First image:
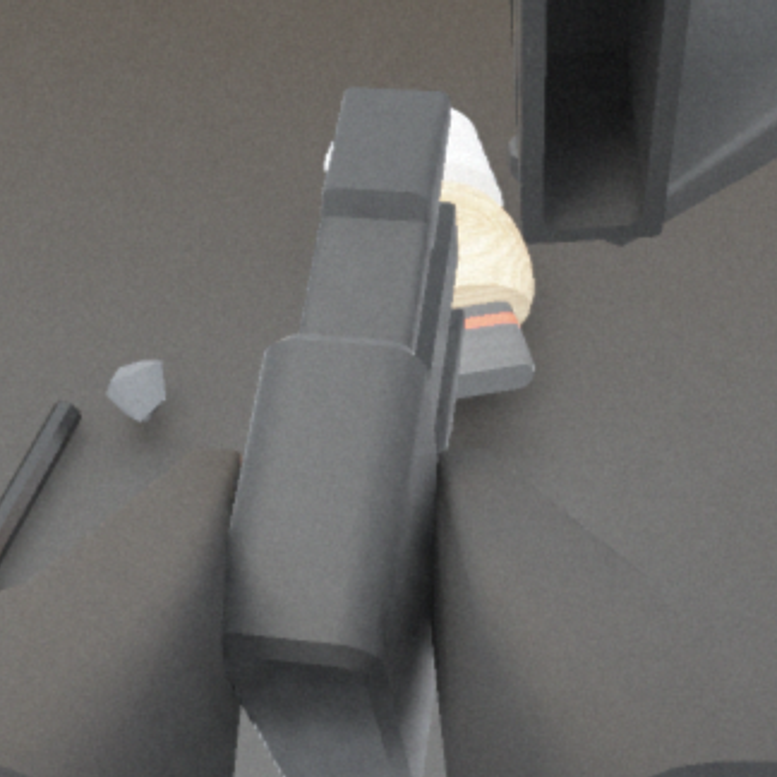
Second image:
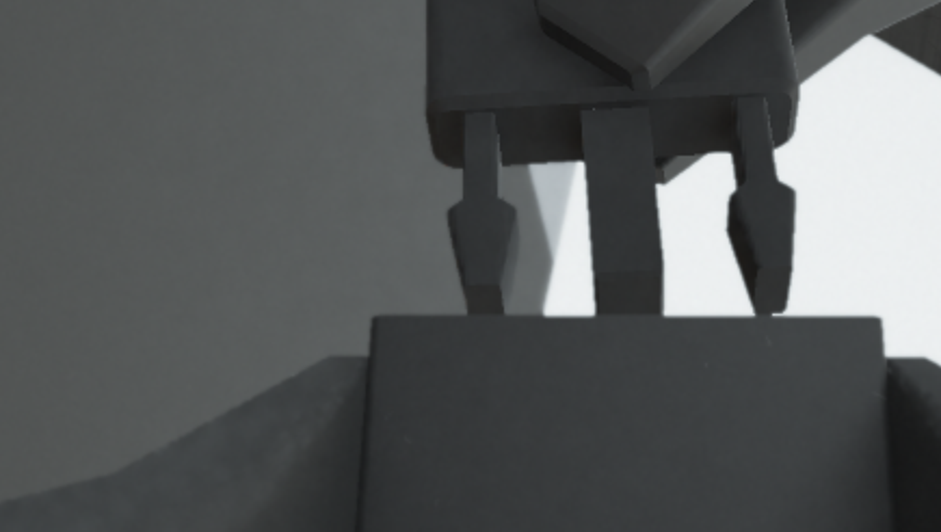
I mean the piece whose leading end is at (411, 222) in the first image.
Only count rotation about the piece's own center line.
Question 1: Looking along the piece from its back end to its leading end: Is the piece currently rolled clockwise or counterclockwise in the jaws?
Counterclockwise
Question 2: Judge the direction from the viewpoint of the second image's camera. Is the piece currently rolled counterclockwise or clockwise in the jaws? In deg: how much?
Clockwise, 6°
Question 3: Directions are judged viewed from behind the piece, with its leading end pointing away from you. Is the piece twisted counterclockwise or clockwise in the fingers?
Counterclockwise
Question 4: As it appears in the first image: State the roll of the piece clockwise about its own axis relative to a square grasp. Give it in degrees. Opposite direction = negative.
-6
